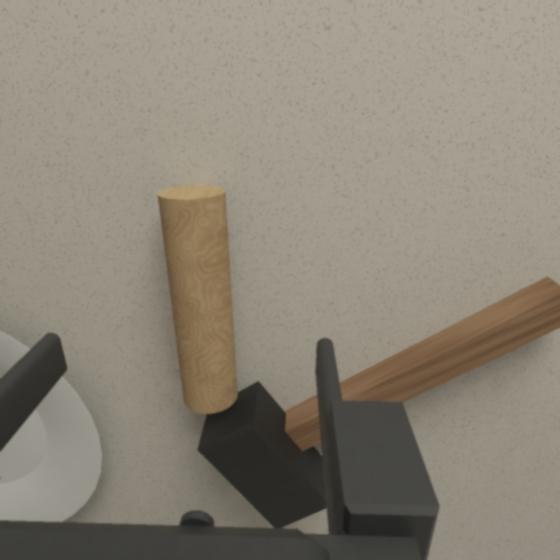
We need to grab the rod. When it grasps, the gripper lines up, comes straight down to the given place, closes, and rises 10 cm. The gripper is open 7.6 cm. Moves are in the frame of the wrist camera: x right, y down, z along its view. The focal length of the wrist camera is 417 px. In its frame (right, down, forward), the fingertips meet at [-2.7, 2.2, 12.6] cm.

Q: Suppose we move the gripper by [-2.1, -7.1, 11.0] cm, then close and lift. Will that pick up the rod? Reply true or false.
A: true

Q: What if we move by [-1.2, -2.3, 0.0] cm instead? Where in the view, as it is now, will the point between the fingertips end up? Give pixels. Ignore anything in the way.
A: [149, 276]

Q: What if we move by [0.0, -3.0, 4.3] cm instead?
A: [212, 260]

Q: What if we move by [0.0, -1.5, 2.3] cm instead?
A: [203, 300]

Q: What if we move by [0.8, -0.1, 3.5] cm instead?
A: [230, 335]
